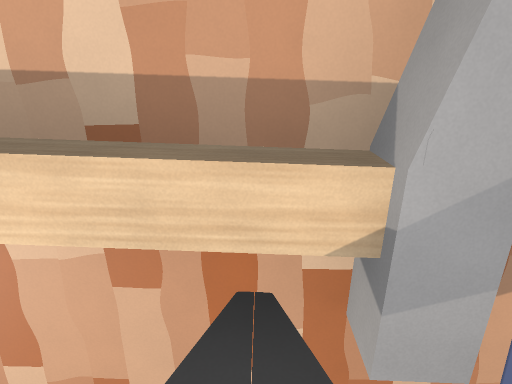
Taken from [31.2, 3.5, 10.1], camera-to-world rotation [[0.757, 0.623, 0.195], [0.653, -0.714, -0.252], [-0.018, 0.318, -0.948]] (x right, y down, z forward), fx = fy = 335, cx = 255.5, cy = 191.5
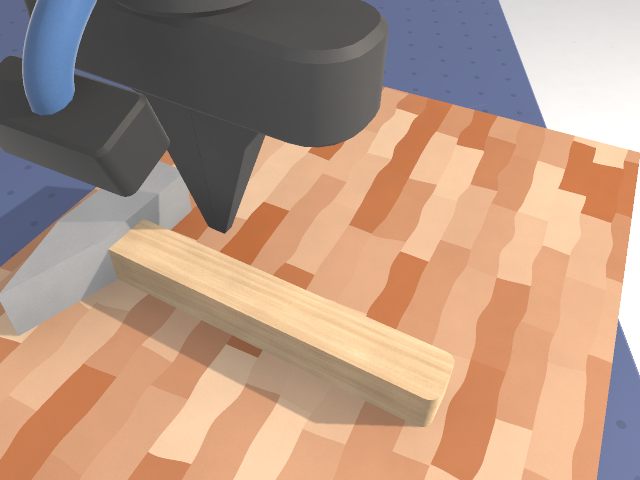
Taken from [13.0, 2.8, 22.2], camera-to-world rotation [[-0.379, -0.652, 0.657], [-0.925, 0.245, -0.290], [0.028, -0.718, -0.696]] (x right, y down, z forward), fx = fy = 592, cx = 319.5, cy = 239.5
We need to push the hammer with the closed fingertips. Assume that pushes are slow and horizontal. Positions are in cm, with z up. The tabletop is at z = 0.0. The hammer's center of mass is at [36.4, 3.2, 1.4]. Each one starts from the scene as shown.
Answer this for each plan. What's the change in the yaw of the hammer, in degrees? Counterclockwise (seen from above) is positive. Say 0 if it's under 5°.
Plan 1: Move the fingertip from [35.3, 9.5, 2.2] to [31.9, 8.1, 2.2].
14
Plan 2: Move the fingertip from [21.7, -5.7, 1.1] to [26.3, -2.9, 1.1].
0
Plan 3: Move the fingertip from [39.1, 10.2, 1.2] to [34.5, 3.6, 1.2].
39
